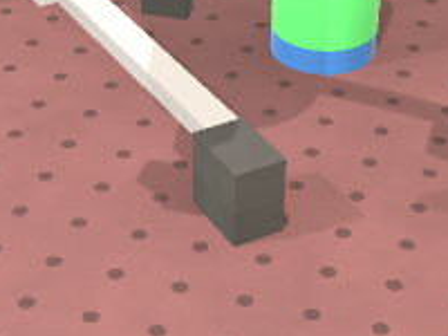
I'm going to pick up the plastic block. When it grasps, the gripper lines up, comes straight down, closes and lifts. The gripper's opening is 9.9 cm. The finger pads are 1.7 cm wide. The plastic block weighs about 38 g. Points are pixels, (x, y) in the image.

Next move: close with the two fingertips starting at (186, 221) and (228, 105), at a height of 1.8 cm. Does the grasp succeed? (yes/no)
no
